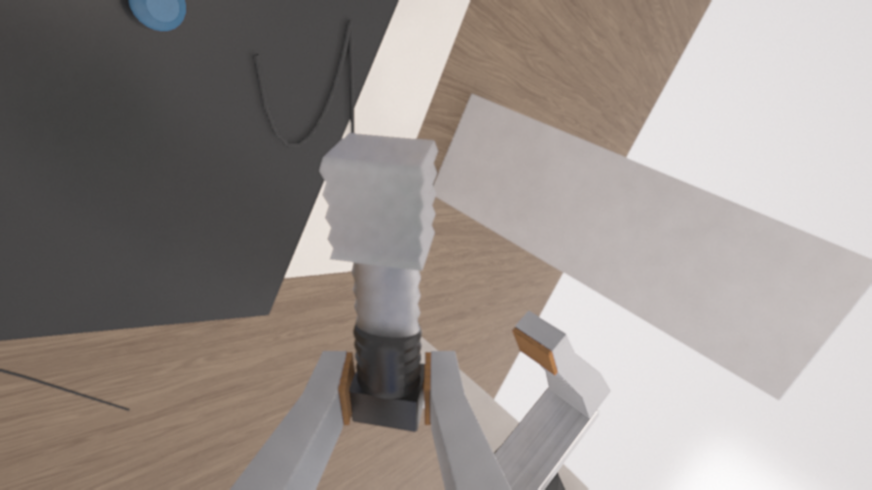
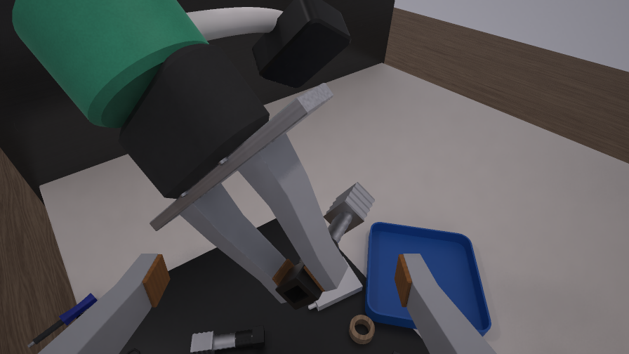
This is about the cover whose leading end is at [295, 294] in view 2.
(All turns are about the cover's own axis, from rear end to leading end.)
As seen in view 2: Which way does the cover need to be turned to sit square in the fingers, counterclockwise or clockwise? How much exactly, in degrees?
Clockwise, 9°
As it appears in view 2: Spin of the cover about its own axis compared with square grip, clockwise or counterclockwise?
Counterclockwise
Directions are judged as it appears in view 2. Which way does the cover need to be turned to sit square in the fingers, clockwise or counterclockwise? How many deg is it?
Clockwise, 9°
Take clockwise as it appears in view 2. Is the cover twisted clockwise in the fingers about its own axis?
No
